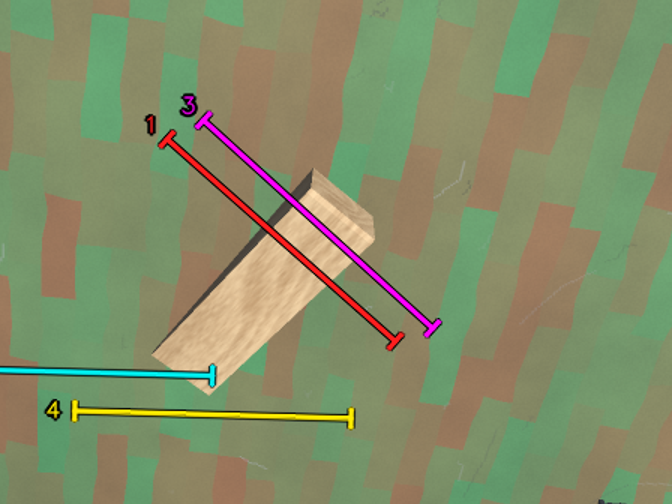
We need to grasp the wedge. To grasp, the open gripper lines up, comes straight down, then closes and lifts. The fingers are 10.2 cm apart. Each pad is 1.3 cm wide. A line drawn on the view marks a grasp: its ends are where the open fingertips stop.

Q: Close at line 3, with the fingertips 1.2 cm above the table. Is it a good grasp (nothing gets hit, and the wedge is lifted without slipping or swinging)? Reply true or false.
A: true
